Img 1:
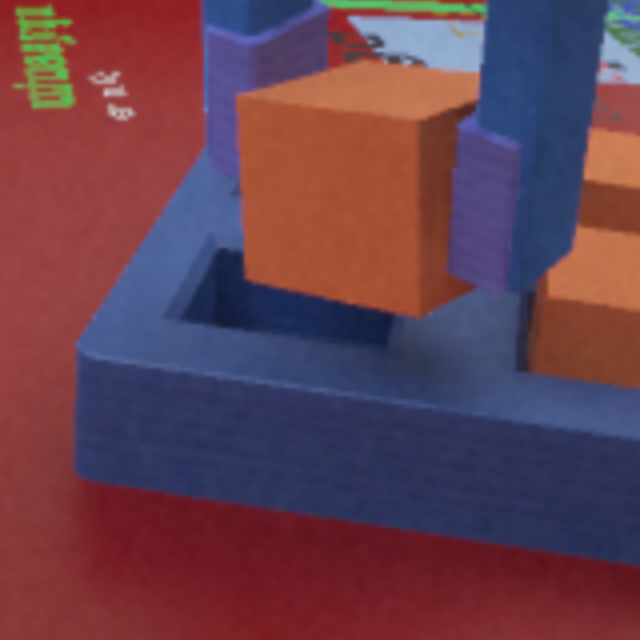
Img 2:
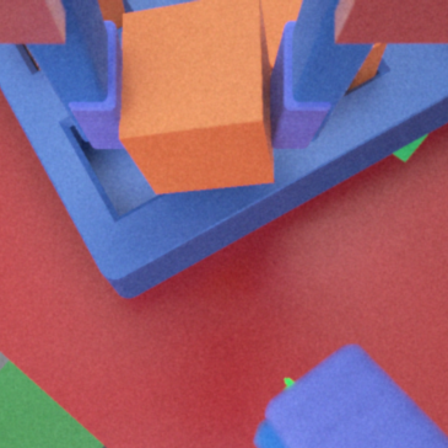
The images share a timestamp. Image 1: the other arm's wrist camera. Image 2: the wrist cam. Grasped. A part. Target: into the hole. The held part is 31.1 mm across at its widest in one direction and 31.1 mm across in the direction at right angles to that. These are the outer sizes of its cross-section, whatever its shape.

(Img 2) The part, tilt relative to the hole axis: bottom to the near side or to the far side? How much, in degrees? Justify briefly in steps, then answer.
If it were straight, the part would be seen about 31° from end-on
It's seen about 33° from end-on
Its back end leans 33 - 31 = 2° to the far side, so its bottom points to the near side
Answer: 2° to the near side
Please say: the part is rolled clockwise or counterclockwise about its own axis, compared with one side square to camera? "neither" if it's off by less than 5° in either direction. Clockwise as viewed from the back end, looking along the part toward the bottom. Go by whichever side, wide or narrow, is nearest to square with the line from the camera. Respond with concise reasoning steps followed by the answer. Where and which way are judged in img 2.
Across its bottom, its midline runs from (157, 140) to (272, 126)
Square to the camera, that would run from (159, 156) to (269, 111)
So it's rolled about 17° clockwise
Answer: clockwise
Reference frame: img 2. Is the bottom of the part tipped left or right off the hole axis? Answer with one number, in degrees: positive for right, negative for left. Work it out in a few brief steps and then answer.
Bottom at (213, 134)
20 mm back along its center line: (197, 86)
If it were straight, that would be at (210, 86)
The difference has a component of 13.6 px left
At about 4.37 px/mm, that's 13.6 / 4.37 = 3.1 mm
Its back end leans asin(3.1 / 20) = 9° that way, so its bottom points right
Answer: 9
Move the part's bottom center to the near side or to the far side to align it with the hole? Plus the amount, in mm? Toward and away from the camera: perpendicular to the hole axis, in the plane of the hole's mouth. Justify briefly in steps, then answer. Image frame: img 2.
Img 2: bottom at (213, 134), hole at (141, 140)
Img 1: bottom at (391, 270), hole at (297, 288)
Let g be the gap along the axis, d the offset away from img 2's camera, and s the offset to the right in img 2
s ≈ 20.1 mm
In img 2 it looks -3.6 mm out along the axis: 0.53 g + 0.85 d - 0.1 s = -3.6
In img 1 it looks 4.0 mm out along the axis: 0.91 g + 0.37 d - 0.18 s = 4.0
Solving: g = 12.2 mm, d = -9.5 mm
Answer: 9.5 mm to the far side
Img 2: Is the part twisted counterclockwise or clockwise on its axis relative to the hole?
clockwise
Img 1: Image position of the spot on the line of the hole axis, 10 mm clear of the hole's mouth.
(302, 232)
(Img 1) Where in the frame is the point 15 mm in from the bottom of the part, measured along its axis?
(389, 173)
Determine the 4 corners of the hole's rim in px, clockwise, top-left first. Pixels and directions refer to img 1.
(219, 237), (405, 263), (385, 345), (177, 315)
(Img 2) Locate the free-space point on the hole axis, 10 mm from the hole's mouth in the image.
(135, 121)
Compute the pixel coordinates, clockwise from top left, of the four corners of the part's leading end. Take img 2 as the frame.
(158, 89), (271, 73), (274, 182), (156, 194)
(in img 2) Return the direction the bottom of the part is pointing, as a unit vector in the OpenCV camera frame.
[0.22, 0.19, 0.96]
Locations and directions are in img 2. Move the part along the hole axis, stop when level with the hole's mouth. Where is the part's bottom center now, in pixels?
(215, 157)
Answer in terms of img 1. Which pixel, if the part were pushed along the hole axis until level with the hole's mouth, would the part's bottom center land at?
(382, 343)
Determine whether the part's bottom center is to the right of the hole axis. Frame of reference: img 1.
yes
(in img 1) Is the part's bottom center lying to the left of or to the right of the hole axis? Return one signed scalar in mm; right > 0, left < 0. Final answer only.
14.4
